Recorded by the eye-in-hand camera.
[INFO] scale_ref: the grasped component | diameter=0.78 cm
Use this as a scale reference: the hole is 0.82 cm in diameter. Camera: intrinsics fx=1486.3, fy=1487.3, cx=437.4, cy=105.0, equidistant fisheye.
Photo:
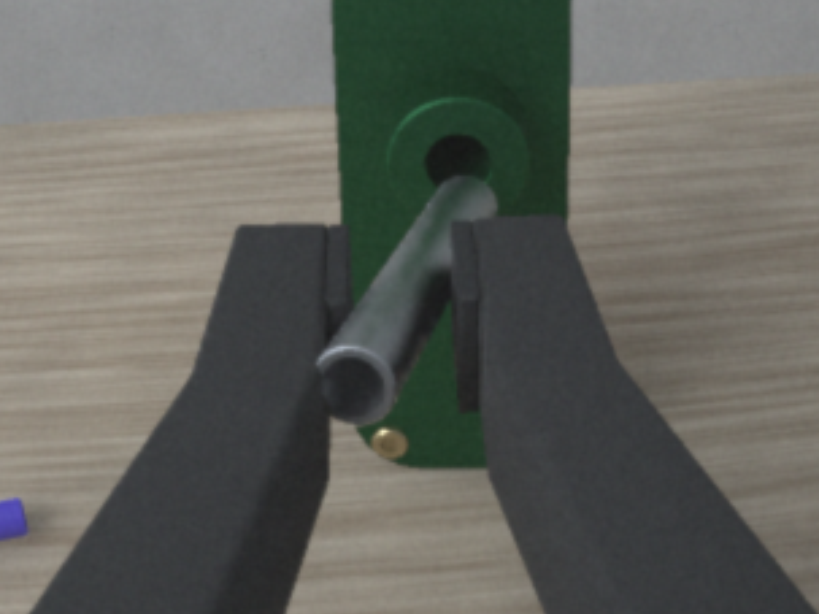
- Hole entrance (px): [458, 165]
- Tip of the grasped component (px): [465, 206]
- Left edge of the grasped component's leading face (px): [434, 204]
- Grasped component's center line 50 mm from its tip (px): [364, 368]
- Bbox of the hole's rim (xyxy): [425, 135, 490, 194]
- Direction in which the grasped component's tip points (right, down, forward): [0.20, -0.23, 0.95]
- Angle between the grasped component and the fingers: 18 degrees

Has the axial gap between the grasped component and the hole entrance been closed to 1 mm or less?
No
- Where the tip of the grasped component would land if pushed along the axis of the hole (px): [465, 185]
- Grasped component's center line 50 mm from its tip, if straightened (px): [464, 443]

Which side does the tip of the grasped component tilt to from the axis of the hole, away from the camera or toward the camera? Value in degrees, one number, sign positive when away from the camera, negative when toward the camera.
9

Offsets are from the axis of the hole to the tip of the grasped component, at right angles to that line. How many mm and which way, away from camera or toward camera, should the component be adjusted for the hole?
2.8 mm toward the camera.

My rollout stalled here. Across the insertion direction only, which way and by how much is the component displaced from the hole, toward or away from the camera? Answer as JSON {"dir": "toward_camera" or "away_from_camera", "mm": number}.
{"dir": "away_from_camera", "mm": 2.8}
